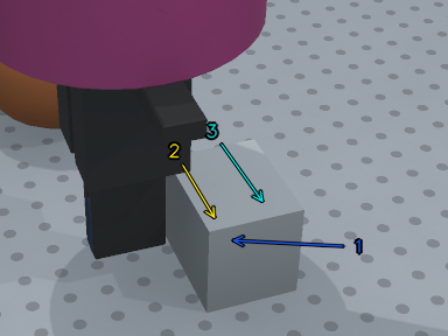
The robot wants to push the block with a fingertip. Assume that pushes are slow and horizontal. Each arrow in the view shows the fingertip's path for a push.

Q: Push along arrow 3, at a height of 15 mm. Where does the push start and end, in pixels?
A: From (221, 144) to (262, 201)

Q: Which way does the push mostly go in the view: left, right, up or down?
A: down

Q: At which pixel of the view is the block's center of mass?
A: (230, 223)

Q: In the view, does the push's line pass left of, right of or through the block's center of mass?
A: Right of it

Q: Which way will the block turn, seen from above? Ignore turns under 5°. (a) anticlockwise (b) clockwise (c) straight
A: b
